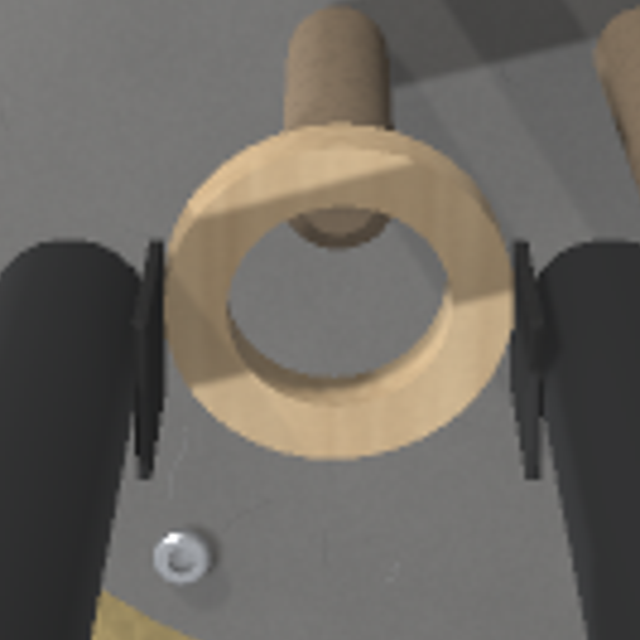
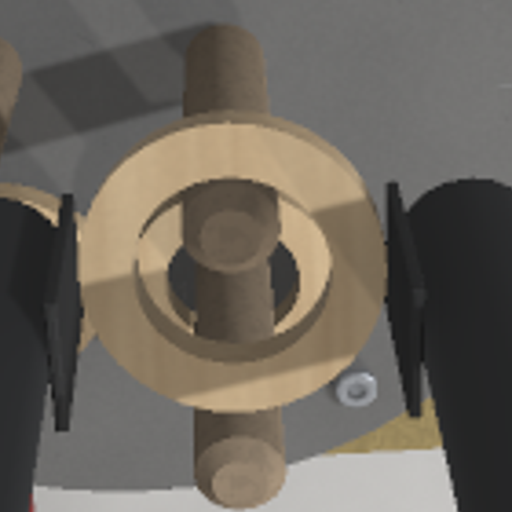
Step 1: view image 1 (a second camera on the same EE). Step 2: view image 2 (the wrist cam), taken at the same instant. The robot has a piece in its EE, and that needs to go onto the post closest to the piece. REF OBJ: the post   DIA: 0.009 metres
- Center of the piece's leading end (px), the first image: [336, 280]
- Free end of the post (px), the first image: [338, 199]
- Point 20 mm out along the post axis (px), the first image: [338, 289]
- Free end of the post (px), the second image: [231, 237]
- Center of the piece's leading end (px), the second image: [234, 254]
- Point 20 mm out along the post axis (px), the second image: [235, 361]
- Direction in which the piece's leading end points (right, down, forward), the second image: [0.06, -0.19, 0.98]
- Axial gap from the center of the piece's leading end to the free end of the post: 8.9 mm
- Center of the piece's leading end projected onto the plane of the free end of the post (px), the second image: [232, 205]
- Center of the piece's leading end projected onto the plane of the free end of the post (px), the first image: [336, 240]
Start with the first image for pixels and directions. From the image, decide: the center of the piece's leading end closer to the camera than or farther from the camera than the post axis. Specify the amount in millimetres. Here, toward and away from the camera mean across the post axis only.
3.2 mm farther
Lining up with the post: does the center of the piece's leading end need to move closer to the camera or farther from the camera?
Closer
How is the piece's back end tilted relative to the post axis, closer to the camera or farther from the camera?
Farther
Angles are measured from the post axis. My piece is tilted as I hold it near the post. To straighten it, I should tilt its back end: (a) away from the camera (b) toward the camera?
b
